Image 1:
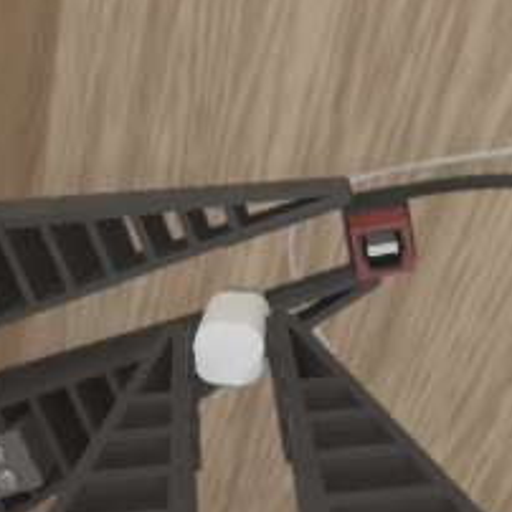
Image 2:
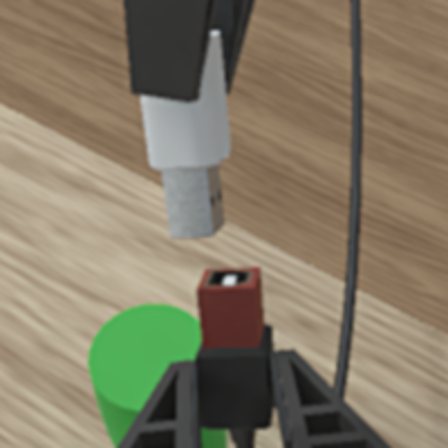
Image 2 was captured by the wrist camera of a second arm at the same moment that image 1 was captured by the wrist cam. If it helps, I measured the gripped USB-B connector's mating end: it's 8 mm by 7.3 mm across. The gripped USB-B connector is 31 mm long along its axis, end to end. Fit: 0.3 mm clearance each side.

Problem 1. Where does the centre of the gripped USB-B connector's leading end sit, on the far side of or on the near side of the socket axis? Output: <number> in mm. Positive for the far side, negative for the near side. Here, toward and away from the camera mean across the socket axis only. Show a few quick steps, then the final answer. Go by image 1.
Image 1: tip at (243, 302), socket at (383, 250)
Image 2: tip at (199, 231), socket at (229, 277)
Let g be the gap along the axis, d the offset away from image 1's camera, and s the offset to the right in image 1
s ≈ -30.1 mm
In image 1 it looks 3.1 mm out along the axis: 0.27 g + 0.93 d + 0.24 s = 3.1
In image 2 it looks 8.3 mm out along the axis: 0.94 g - 0.1 d + 0.31 s = 8.3
Solving: g = 19.3 mm, d = 5.5 mm
=> 5.5

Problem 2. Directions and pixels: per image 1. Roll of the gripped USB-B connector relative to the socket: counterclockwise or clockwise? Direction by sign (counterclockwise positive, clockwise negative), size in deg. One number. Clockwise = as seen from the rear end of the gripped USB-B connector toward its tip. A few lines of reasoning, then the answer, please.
Across its tip, its midline runs from (224, 301) to (262, 302)
Matched to the socket, that would run from (225, 305) to (262, 299)
So it's rolled about 12° clockwise
=> -12

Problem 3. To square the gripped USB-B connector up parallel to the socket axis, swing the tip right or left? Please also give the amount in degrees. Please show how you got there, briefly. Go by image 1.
Tip at (243, 302)
30 mm back along its center line: (229, 351)
If it were straight, that would be at (233, 352)
The difference has a component of 4.4 px left
At about 5.47 px/mm, that's 4.4 / 5.47 = 0.8 mm
Its rear end leans asin(0.8 / 30) = 2° that way, so its tip points right
=> 2° left
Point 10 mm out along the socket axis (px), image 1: (386, 262)
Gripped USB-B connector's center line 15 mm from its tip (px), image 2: (189, 142)
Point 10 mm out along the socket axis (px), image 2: (224, 231)
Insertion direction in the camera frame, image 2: [0.09, 0.91, 0.40]
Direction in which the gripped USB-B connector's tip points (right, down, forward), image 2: [0.11, 0.90, 0.42]
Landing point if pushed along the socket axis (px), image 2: (209, 336)
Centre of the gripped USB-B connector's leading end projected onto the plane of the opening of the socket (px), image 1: (249, 276)
